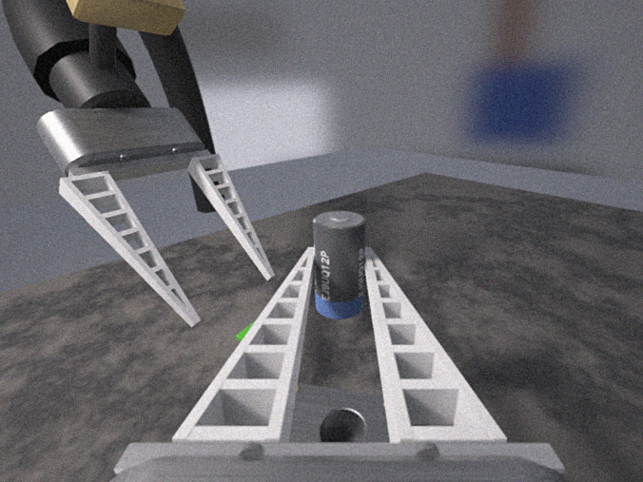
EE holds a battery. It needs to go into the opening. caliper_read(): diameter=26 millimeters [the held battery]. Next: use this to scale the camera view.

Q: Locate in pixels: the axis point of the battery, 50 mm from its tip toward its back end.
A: (339, 218)

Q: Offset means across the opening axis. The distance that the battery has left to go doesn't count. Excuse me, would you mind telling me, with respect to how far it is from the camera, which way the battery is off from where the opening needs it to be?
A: Too far from the camera

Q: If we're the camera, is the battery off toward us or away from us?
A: away from us

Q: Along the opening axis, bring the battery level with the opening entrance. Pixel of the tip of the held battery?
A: (343, 407)

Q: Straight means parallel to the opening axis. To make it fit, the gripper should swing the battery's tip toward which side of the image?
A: Right

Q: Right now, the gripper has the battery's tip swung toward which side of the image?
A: Left

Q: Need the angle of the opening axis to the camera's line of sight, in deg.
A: 34.6 degrees

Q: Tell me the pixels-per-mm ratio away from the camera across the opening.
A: 1.7

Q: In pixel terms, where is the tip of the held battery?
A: (339, 304)
